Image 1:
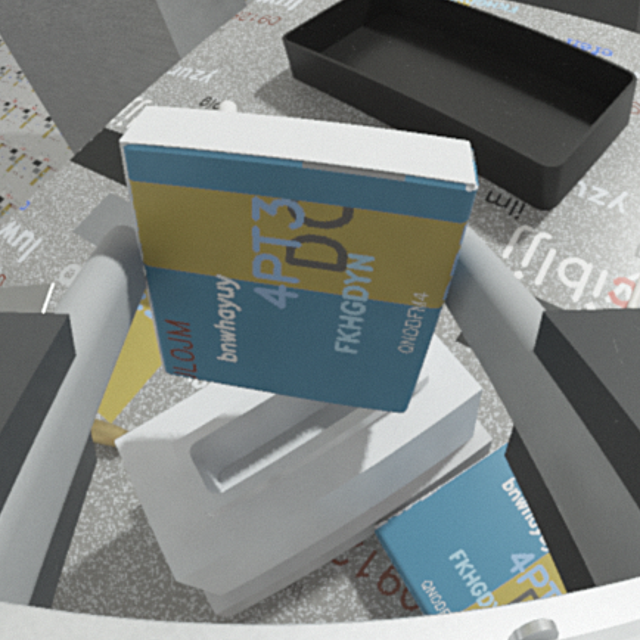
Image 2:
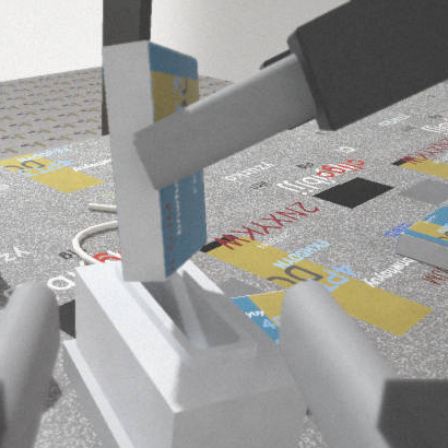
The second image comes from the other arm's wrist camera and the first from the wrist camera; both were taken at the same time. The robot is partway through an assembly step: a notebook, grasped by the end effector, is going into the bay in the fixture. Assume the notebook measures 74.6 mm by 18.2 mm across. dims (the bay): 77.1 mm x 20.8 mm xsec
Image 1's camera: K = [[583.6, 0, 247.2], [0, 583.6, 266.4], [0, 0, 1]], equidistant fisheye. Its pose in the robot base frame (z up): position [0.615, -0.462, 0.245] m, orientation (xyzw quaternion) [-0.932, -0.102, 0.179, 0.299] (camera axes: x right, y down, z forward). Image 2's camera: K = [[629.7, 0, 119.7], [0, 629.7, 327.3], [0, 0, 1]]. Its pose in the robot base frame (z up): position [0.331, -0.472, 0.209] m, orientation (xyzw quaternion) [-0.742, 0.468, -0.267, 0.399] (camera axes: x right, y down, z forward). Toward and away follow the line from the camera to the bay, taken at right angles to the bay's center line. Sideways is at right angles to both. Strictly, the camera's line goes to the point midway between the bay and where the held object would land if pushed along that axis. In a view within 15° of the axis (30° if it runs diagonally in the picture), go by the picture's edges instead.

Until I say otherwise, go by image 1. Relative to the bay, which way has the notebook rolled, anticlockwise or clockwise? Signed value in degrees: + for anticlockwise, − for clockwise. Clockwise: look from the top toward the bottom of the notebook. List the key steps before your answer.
Across its bottom, its midline runs from (173, 353) to (407, 391)
Matched to the bay, that would run from (176, 419) to (385, 330)
So it's rolled about 39° clockwise
So: -39
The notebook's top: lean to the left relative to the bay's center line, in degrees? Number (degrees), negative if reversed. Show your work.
Bottom at (288, 373)
50 mm back along its center line: (294, 251)
If it were straight, that would be at (242, 278)
The difference has a component of 60.3 px to the right
At about 4.18 px/mm, that's 60.3 / 4.18 = 14.4 mm
Its top leans asin(14.4 / 50) = 17° that way, so its bottom points to the left
So: -17
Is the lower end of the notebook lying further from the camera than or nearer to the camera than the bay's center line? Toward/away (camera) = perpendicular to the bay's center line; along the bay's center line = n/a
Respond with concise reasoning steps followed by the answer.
Image 1: bottom at (288, 373), bay at (298, 411)
Image 2: bottom at (169, 260), bay at (178, 298)
Let g be the gap along the axis, d the offset away from image 1's camera, and s the offset to the right in image 1
s ≈ 2.3 mm
In image 1 it looks 12.0 mm out along the axis: 0.43 g + 0.9 d - 0.01 s = 12.0
In image 2 it looks 15.9 mm out along the axis: 0.87 g - 0.18 d + 0.46 s = 15.9
Solving: g = 18.0 mm, d = 4.7 mm
So: further
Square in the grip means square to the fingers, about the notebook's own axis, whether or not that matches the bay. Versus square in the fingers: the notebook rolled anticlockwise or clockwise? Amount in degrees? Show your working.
Across its bottom, its midline runs from (173, 353) to (407, 391)
Square in the fingers, that would run from (168, 372) to (405, 371)
So it's rolled about 12° clockwise
So: 12 degrees clockwise
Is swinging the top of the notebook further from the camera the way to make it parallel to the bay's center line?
no
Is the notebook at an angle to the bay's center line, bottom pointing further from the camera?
no
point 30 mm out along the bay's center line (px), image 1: (277, 371)
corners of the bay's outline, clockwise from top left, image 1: (185, 447), (378, 328), (413, 370), (211, 498)
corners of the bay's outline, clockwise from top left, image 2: (124, 264), (164, 258), (244, 340), (197, 350)
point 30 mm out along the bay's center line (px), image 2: (184, 236)
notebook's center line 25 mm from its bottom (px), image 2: (165, 201)
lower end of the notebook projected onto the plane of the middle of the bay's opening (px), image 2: (167, 297)
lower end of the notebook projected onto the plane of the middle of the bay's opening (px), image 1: (299, 397)
